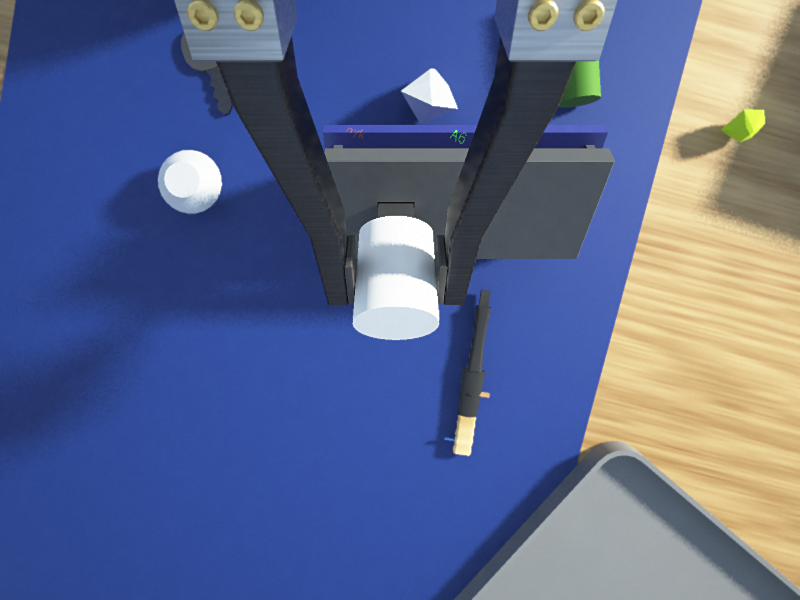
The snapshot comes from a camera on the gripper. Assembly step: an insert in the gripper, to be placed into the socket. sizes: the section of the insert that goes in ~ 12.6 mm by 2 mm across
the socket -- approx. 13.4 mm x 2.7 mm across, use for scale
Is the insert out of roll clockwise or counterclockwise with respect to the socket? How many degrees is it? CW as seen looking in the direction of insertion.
0.0°
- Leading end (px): (395, 205)
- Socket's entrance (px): (395, 205)
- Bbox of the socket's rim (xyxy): [377, 202, 414, 208]
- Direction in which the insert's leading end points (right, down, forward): [0.00, -0.75, 0.66]
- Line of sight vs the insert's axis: 38.9°
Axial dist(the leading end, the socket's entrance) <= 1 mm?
Yes
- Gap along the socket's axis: 0.1 mm
